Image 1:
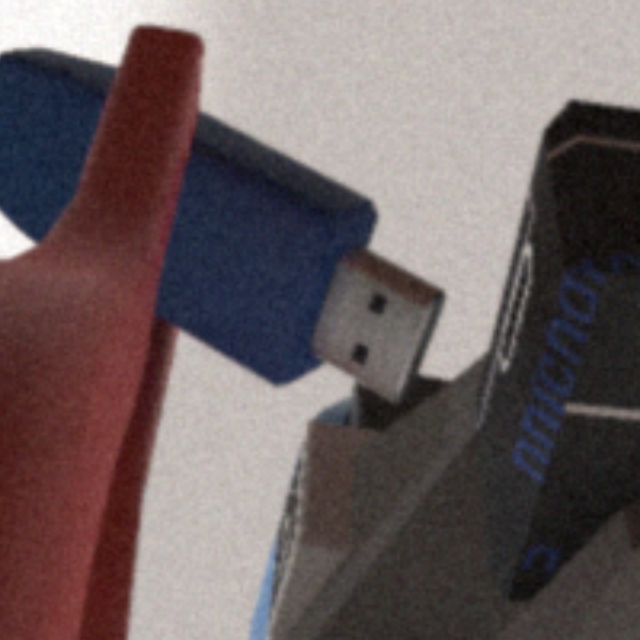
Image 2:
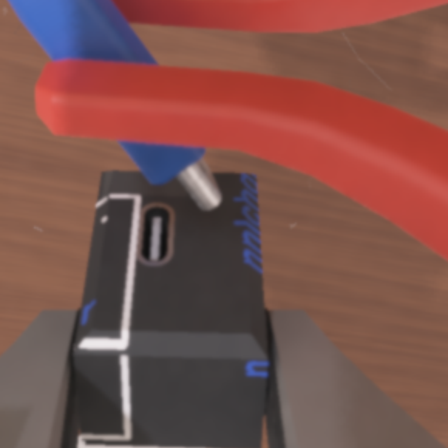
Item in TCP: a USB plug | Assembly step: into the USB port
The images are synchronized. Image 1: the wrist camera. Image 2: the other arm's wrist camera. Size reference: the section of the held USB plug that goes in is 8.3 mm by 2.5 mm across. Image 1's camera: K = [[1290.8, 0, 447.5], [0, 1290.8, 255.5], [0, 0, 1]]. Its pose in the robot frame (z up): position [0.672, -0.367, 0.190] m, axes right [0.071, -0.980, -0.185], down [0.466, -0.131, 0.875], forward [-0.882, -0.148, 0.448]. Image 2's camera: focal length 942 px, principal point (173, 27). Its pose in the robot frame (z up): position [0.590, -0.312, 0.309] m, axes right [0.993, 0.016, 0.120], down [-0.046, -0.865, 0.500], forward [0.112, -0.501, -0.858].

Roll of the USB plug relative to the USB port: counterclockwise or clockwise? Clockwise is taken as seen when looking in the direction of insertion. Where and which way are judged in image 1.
Counterclockwise
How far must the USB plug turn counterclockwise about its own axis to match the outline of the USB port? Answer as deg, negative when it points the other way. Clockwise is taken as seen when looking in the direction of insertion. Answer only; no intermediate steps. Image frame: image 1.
-15.0
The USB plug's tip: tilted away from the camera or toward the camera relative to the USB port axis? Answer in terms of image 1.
Toward
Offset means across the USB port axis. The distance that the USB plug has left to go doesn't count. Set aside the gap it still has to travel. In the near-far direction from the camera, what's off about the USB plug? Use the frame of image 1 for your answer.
It's too near the camera.
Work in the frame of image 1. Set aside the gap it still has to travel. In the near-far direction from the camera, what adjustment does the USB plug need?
Move it farther from the camera.
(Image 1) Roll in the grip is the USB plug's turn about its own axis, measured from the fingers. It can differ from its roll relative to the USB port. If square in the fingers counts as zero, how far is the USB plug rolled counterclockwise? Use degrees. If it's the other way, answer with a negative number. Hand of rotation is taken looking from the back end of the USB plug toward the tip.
+19.7
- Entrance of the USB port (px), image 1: (516, 309)
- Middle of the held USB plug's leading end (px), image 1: (422, 348)
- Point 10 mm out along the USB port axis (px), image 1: (367, 291)
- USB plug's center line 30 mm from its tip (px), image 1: (63, 147)
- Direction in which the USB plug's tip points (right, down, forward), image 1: [0.84, 0.44, -0.31]
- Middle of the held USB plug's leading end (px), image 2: (206, 188)
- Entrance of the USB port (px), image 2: (155, 233)
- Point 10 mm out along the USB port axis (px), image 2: (154, 163)
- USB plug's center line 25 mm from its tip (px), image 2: (71, 13)
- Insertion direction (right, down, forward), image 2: [0.00, 0.85, 0.52]
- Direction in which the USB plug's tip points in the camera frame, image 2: [0.53, 0.75, 0.40]
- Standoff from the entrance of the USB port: 6 mm
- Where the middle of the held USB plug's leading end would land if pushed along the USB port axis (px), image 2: (205, 232)
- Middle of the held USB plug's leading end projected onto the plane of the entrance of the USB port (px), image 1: (523, 360)
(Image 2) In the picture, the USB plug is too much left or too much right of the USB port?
Too much right
